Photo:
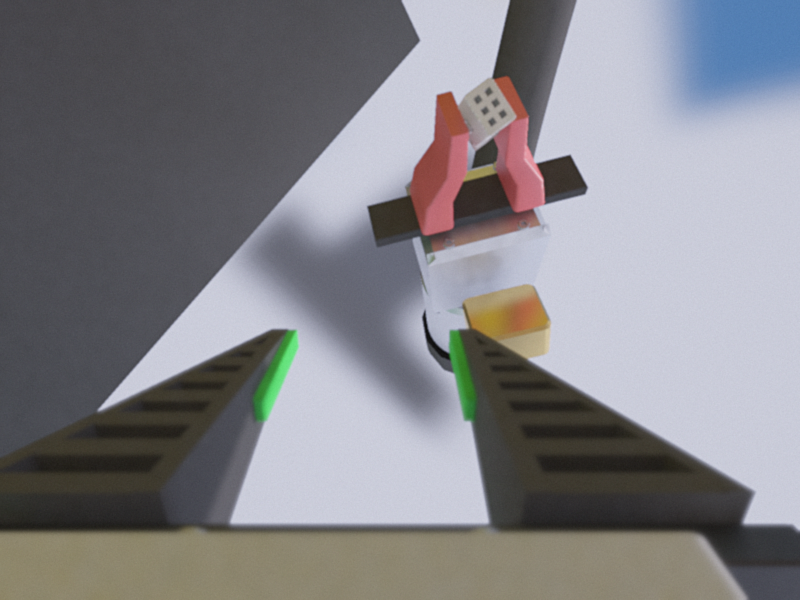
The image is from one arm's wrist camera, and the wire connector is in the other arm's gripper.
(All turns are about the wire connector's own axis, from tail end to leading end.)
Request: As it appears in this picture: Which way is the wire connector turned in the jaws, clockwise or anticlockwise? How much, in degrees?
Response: anticlockwise, 22°

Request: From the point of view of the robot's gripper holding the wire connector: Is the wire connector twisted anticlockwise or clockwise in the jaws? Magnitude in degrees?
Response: clockwise, 22°

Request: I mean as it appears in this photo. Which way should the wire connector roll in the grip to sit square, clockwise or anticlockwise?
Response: clockwise

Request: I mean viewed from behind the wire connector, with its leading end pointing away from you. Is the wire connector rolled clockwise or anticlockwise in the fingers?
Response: clockwise
